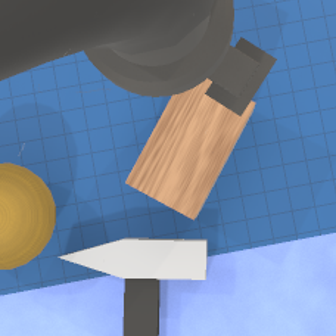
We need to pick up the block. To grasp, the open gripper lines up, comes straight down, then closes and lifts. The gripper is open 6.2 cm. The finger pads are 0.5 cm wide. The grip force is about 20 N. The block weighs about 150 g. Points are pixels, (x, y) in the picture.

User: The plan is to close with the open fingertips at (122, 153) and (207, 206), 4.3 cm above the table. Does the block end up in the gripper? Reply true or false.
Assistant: true
